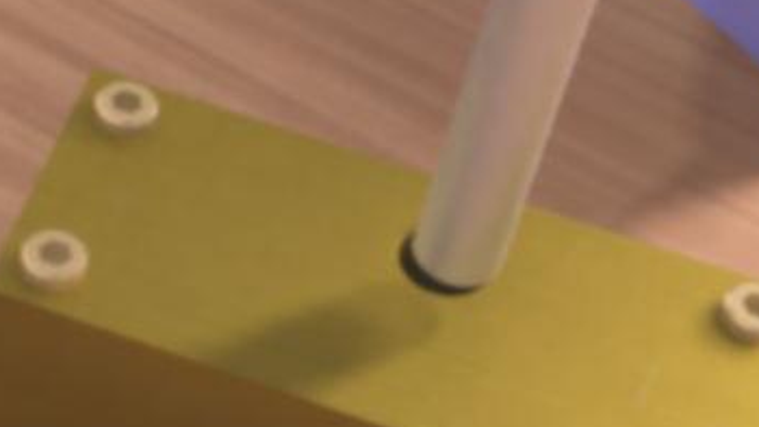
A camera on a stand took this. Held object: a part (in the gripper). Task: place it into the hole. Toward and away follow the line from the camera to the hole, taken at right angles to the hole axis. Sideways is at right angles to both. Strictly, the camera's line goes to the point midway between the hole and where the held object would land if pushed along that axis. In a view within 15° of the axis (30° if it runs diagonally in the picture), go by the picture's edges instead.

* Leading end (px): (457, 251)
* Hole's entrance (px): (442, 258)
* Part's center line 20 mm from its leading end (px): (503, 115)
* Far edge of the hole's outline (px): (452, 227)
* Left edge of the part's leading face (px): (414, 237)
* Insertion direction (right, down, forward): [-0.04, 0.73, 0.68]
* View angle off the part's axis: 43 degrees
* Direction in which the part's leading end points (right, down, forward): [-0.06, 0.73, 0.69]
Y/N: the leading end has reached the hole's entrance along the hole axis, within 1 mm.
No
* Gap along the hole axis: 7.1 mm
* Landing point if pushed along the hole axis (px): (443, 297)
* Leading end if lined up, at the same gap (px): (456, 213)
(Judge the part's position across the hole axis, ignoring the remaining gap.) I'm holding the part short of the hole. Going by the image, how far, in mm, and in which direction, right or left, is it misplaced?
1.2 mm, right
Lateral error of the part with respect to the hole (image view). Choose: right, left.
Right
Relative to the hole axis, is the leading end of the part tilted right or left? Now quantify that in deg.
1 degree left
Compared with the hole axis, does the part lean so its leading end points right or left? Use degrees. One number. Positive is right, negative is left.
-1
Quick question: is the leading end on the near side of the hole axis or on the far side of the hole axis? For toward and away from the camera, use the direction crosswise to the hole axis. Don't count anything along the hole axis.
Near side
